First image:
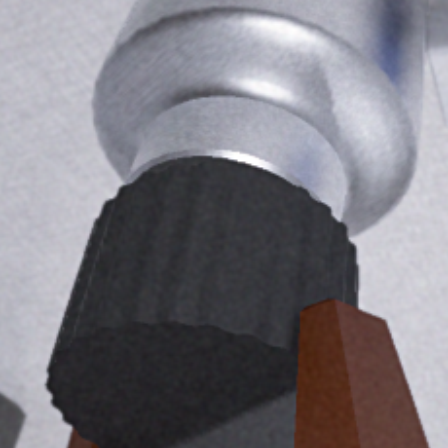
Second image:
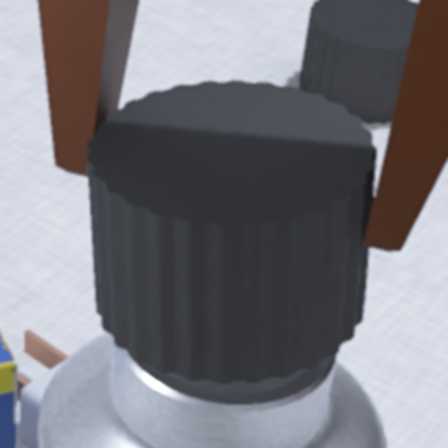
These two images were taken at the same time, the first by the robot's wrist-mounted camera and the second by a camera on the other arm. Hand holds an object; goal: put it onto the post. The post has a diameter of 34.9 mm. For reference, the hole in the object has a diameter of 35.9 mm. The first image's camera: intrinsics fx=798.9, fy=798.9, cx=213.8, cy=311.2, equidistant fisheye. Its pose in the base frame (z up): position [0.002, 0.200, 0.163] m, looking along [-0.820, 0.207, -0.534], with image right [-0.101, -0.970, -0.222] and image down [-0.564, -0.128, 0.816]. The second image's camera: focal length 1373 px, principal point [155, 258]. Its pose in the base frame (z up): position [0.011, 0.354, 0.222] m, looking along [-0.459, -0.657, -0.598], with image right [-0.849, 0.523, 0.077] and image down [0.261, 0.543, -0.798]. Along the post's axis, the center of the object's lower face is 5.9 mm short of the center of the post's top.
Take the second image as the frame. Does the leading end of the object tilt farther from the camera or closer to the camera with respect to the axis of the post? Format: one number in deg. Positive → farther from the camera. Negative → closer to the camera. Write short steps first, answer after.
If it were straight, the object would be seen about 52° from end-on
It's seen about 54° from end-on
Its tail end leans 54 - 52 = 2° farther from the camera, so its leading end points closer to the camera
So: -2

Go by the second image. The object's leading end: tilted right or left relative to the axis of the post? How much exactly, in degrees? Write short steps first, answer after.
Leading end at [229, 297]
20 mm back along its center line: [230, 187]
If it were straight, that would be at [244, 190]
The difference has a component of 14.4 px left
At about 6.88 px/mm, that's 14.4 / 6.88 = 2.1 mm
Its tail end leans asin(2.1 / 20) = 6° that way, so its leading end points right
So: right, 6°
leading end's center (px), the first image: [223, 263]
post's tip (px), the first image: [225, 232]
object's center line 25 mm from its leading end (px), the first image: [198, 403]
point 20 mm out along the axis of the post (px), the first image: [195, 338]
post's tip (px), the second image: [226, 331]
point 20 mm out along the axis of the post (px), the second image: [241, 227]
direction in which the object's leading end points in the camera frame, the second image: [0.02, 0.82, 0.57]
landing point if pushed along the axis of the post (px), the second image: [225, 327]
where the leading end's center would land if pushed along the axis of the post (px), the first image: [231, 234]
